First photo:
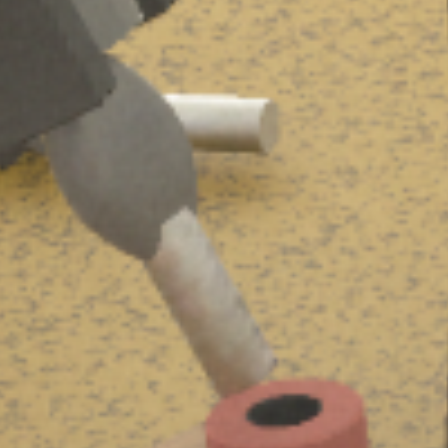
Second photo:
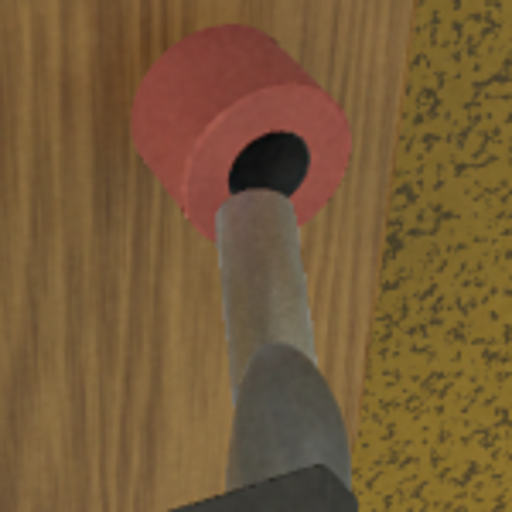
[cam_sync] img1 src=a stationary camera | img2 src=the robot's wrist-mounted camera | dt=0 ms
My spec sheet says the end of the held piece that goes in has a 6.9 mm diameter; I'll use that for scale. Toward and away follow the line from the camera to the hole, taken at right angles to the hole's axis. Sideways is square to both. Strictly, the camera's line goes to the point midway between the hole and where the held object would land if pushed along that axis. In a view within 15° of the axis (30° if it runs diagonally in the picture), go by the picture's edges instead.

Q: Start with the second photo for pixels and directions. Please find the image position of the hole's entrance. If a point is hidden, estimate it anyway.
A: [269, 170]

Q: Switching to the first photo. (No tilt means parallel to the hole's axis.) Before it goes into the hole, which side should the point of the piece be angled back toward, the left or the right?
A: It should be angled back toward the left.

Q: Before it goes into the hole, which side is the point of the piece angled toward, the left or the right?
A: It's angled toward the right.

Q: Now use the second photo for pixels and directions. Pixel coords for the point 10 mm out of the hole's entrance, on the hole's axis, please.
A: [322, 231]

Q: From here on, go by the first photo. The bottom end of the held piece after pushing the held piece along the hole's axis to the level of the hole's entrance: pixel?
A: [252, 410]

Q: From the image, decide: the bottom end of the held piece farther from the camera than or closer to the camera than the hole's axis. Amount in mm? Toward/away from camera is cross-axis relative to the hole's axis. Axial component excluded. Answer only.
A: 1.2 mm farther

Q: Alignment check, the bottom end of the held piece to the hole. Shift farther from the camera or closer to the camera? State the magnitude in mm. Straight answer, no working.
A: 1.2 mm closer

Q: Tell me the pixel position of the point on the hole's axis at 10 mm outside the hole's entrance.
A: [273, 319]

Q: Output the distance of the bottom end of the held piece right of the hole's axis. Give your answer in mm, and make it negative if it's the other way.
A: -3.2

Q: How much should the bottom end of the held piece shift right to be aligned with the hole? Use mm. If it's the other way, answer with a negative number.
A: 3.2

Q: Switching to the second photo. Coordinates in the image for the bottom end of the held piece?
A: [254, 215]

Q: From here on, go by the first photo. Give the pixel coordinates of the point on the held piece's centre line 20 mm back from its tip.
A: [151, 210]

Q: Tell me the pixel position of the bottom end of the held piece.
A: [248, 379]

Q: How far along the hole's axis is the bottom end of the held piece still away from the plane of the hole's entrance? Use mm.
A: 3.5 mm

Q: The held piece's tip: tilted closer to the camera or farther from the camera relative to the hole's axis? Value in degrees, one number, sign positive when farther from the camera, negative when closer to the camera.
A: -7

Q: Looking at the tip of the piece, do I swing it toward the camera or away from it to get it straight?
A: Away

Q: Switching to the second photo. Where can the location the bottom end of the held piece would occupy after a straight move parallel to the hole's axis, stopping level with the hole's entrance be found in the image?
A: [237, 194]

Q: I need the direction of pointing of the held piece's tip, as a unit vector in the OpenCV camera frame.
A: [0.01, -0.79, 0.61]

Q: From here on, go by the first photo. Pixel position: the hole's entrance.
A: [283, 411]
